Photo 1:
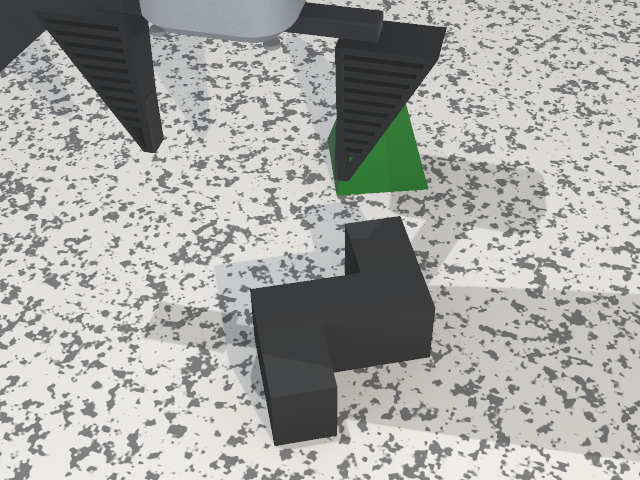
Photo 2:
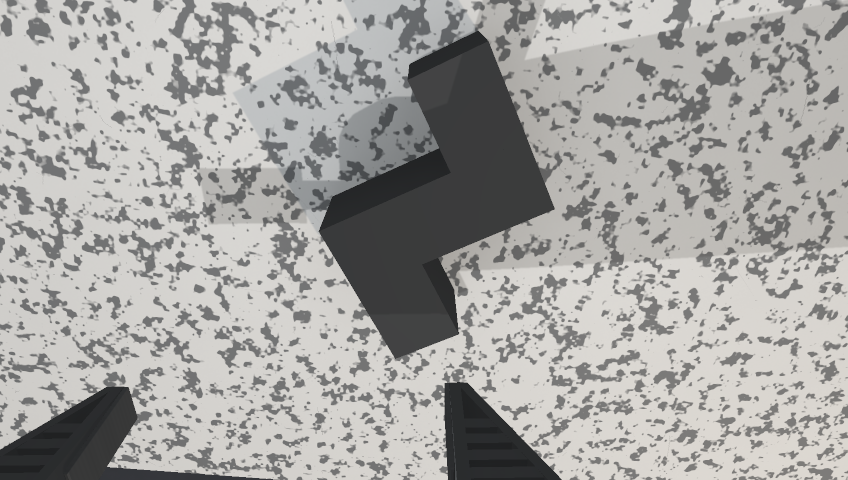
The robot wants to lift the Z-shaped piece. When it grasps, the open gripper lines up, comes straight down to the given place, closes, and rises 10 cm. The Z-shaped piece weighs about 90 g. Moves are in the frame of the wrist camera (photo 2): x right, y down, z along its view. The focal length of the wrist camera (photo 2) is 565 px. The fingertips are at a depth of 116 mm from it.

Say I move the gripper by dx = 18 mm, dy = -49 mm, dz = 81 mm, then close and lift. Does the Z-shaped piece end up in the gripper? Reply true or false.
false

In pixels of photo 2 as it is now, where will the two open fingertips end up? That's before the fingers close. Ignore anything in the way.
(304, 195) and (487, 193)

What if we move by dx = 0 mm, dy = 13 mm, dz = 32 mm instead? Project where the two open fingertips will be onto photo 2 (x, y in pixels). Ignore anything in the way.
(196, 416) and (440, 413)
